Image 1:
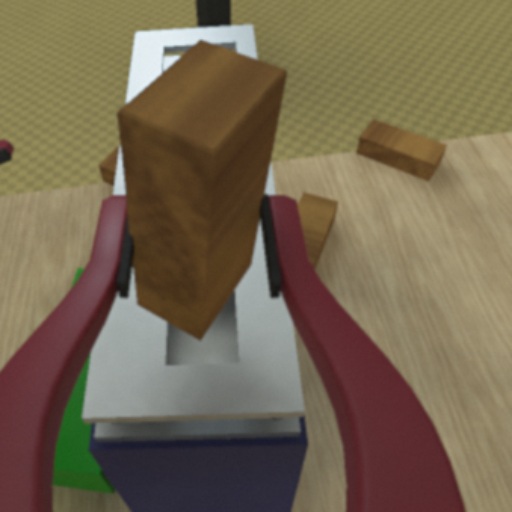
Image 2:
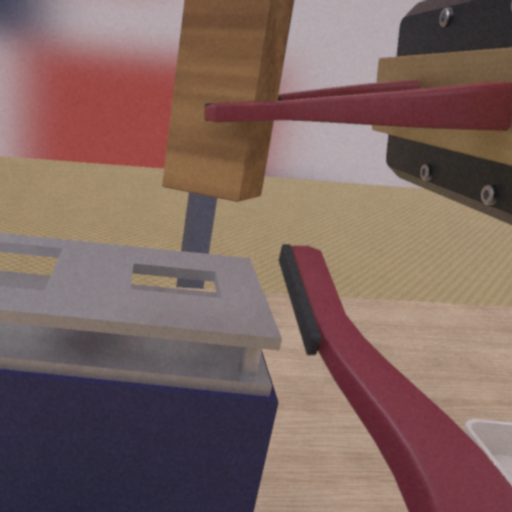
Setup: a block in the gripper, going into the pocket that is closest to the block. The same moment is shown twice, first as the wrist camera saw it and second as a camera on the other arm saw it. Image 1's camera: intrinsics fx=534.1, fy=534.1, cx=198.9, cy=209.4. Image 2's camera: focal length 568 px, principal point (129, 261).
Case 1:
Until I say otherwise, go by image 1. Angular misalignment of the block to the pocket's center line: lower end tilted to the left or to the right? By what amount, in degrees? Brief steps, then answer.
Lower end at (196, 285)
50 mm back along its center line: (205, 106)
If it were straight, that would be at (172, 105)
The difference has a component of 32.6 px to the right
At about 6.5 px/mm, that's 32.6 / 6.5 = 5.0 mm
Its top leans asin(5.0 / 50) = 6° that way, so its lower end points to the left
Final answer: left, 6 deg

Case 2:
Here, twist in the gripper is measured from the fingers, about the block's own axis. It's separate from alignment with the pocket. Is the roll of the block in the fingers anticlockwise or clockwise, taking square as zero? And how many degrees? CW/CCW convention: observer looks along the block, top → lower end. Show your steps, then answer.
Across its lower end, its midline runs from (167, 270) to (225, 300)
Square in the fingers, that would run from (162, 284) to (230, 285)
So it's rolled about 31° clockwise
Final answer: clockwise, 31 deg

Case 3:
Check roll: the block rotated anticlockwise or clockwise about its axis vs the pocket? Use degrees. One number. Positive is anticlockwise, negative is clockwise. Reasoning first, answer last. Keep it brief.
Across its lower end, its midline runs from (167, 270) to (225, 300)
Matched to the pocket, that would run from (162, 284) to (230, 285)
So it's rolled about 31° clockwise
Final answer: -31

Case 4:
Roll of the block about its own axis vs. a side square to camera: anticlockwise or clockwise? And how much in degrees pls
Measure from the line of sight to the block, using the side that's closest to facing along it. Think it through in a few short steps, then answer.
Across its lower end, its midline runs from (167, 270) to (225, 300)
Square to the camera, that would run from (162, 283) to (230, 286)
So it's rolled about 29° clockwise
Final answer: clockwise, 29 deg

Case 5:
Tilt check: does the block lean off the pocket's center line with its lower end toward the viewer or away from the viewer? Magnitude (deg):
away, 1 deg

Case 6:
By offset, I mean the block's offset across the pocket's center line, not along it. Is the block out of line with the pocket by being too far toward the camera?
Yes

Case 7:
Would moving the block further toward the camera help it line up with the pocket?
No

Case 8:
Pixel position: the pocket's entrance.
(201, 319)

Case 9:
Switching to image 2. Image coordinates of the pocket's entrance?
(175, 279)

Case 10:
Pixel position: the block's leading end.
(211, 192)

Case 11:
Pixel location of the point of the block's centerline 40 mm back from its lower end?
(234, 38)

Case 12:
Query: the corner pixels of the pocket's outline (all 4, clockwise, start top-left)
(133, 263), (215, 271), (222, 298), (130, 288)

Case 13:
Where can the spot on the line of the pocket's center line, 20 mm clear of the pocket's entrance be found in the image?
(184, 215)

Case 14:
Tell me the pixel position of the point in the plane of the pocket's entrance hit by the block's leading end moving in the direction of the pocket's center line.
(198, 281)

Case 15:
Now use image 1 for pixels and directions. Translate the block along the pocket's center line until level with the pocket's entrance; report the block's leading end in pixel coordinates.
(203, 342)

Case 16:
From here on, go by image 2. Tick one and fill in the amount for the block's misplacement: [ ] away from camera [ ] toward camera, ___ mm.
Away from camera, 1.1 mm

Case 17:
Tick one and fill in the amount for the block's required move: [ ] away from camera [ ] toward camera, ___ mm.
Toward camera, 1.1 mm

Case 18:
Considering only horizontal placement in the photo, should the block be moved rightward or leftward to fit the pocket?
It should be moved leftward.

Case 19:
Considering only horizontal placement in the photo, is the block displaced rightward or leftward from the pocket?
It's displaced rightward.
